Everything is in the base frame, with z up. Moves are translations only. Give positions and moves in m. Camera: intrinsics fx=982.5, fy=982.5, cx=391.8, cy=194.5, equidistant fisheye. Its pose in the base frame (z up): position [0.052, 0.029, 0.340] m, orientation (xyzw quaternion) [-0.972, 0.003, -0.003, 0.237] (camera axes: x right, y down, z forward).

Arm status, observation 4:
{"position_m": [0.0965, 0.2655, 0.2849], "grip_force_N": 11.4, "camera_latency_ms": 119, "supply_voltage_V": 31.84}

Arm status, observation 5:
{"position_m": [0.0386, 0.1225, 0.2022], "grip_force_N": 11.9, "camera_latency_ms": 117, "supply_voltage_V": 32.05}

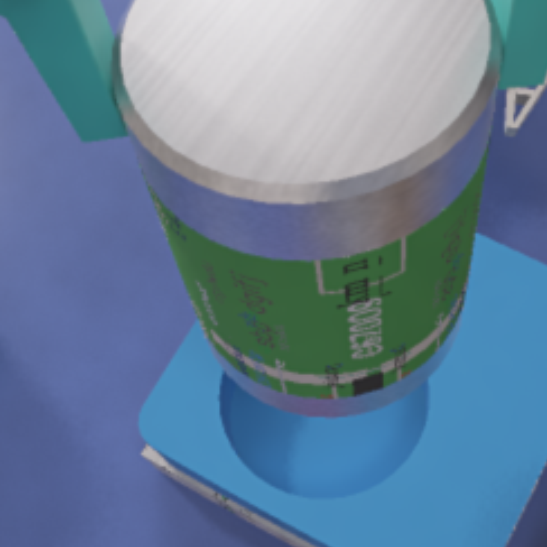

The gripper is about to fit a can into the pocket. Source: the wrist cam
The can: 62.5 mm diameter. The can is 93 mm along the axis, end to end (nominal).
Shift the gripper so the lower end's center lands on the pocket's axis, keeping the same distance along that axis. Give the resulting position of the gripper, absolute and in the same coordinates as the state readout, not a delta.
[0.0324, 0.1183, 0.2022]
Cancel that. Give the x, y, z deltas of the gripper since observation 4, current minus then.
[-0.0579, -0.1430, -0.0827]
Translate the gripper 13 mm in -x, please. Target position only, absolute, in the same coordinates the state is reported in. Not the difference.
[0.0256, 0.1225, 0.2022]
